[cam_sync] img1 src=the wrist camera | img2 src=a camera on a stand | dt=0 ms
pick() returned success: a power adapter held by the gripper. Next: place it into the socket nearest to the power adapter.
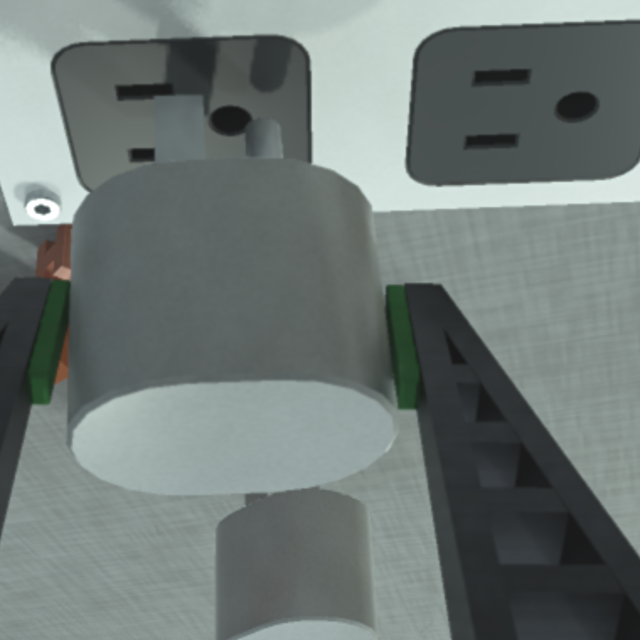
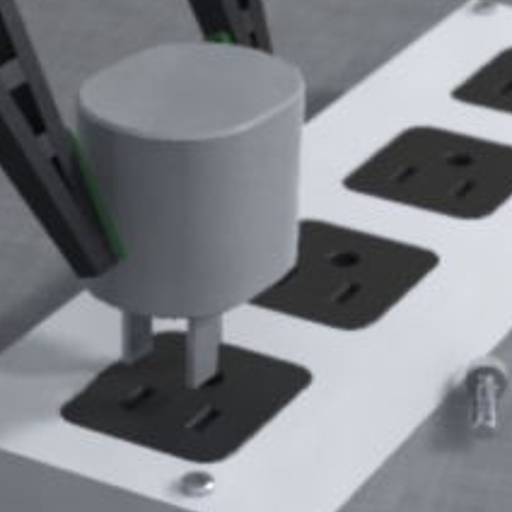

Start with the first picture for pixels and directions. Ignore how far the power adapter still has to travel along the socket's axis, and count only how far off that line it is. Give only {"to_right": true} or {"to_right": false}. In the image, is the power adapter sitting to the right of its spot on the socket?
{"to_right": true}
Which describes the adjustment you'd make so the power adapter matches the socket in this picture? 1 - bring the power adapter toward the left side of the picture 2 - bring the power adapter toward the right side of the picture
1
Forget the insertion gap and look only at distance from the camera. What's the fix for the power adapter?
Move it away from the camera.
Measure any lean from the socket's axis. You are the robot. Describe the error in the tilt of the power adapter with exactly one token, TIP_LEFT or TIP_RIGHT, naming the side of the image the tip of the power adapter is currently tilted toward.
TIP_LEFT
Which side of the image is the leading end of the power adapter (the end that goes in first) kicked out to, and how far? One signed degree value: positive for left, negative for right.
2°
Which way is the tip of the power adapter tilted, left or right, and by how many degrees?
Left, 2 degrees
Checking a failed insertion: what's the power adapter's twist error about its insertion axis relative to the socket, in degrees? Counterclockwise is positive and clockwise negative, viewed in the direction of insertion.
-3°
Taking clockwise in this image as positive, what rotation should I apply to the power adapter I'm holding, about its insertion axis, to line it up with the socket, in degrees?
-3°
